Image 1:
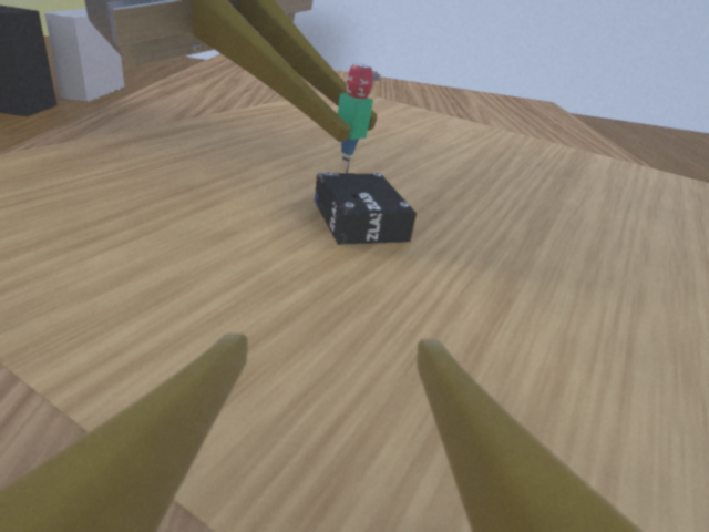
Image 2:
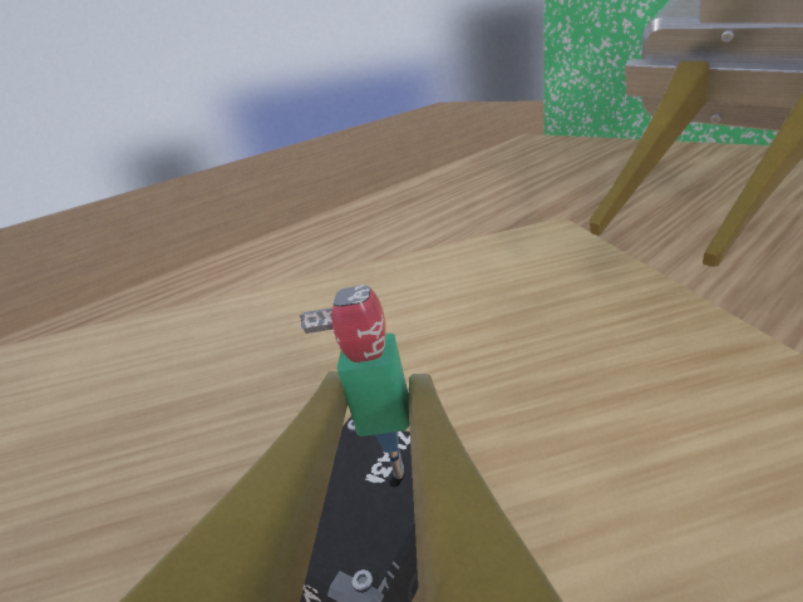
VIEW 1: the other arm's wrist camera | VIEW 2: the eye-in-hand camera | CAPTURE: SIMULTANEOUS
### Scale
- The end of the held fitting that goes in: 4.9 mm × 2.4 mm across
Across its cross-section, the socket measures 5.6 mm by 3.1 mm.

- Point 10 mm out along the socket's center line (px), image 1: [357, 178]
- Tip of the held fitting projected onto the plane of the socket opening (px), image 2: [405, 501]
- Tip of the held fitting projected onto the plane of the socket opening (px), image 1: [341, 191]
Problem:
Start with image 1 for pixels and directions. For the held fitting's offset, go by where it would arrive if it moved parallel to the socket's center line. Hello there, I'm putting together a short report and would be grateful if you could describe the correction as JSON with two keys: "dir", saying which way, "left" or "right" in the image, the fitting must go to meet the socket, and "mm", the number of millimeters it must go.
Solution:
{"dir": "right", "mm": 7.2}
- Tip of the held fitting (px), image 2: [399, 471]
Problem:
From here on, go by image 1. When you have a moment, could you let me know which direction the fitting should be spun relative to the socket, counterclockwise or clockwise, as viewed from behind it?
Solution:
Clockwise
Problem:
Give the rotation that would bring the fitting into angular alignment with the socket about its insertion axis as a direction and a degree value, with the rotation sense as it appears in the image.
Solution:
clockwise 28.0 deg
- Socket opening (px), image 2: [397, 479]
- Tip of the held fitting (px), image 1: [344, 171]
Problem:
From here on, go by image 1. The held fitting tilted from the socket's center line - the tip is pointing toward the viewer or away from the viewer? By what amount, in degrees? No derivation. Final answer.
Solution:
Toward, 0.8 deg
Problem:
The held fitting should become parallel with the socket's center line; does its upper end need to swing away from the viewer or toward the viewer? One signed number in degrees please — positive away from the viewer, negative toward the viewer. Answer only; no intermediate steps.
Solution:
-0.8
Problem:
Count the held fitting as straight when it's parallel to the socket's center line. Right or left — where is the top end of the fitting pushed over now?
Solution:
It is pushed over to the right.
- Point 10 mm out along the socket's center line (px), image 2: [391, 454]
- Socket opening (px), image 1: [354, 196]
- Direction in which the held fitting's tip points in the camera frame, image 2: [0.19, 0.87, 0.46]
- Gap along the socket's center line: 11.6 mm
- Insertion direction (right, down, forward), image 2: [0.14, 0.86, 0.49]
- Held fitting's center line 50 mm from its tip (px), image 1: [361, 70]
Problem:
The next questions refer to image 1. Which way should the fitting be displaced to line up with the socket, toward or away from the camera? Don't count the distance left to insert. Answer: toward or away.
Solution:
toward
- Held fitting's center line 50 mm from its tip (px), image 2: [354, 304]
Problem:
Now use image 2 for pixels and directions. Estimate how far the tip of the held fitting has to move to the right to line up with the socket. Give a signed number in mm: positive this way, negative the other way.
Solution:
-0.9
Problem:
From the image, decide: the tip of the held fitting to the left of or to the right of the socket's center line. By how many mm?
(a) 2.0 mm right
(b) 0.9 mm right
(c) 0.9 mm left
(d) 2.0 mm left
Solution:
b
